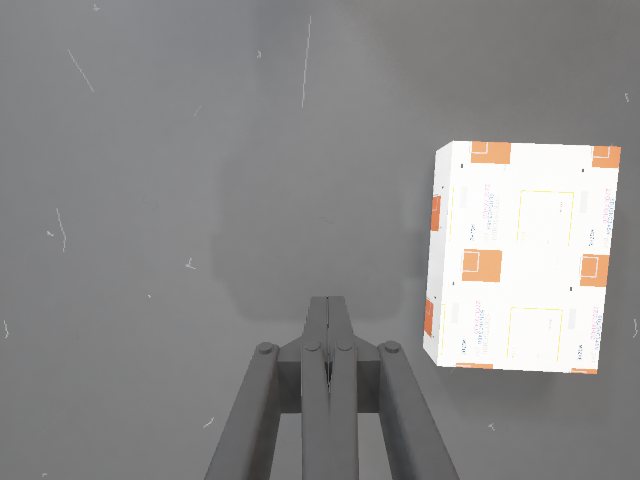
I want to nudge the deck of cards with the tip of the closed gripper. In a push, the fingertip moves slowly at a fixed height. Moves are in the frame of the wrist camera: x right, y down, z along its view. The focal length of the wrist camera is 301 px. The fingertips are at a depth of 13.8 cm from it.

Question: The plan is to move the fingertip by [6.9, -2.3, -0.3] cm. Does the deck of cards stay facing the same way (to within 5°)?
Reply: Yes.
